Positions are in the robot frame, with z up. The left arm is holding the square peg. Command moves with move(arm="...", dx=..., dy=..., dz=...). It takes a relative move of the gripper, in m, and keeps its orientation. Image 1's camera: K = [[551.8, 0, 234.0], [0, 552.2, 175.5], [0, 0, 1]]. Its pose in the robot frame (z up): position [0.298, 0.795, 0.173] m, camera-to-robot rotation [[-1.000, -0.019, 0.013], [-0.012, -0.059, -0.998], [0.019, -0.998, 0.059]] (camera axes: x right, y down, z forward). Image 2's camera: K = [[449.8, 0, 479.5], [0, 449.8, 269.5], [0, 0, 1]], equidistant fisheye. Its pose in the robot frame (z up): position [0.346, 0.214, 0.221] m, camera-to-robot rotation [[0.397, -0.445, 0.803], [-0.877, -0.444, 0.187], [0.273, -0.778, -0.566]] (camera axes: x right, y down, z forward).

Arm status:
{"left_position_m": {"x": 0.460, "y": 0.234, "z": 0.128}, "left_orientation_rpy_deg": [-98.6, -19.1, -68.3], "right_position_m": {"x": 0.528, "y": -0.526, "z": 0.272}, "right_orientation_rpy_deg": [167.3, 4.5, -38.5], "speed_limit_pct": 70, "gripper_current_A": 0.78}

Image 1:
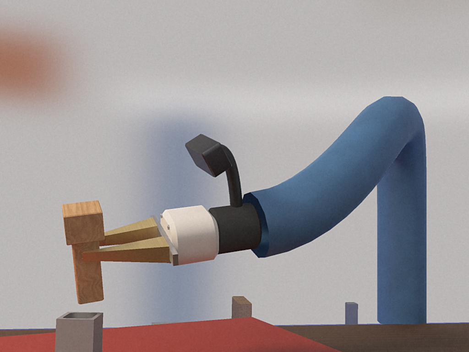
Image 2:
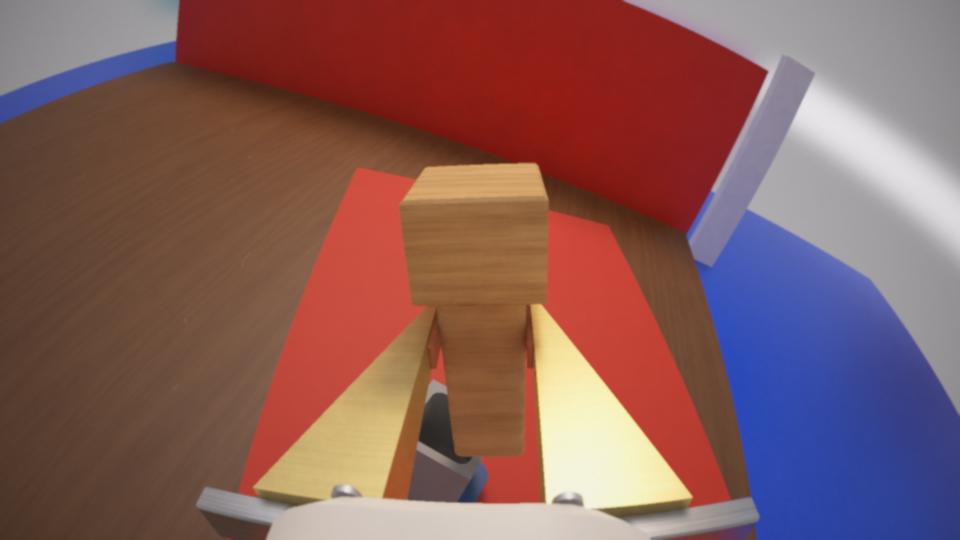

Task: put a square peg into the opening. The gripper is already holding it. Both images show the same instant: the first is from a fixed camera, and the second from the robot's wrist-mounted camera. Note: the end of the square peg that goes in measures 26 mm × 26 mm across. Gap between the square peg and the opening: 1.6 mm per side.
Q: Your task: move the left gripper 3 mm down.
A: move(arm="left", dx=0.000, dy=0.000, dz=-0.003)
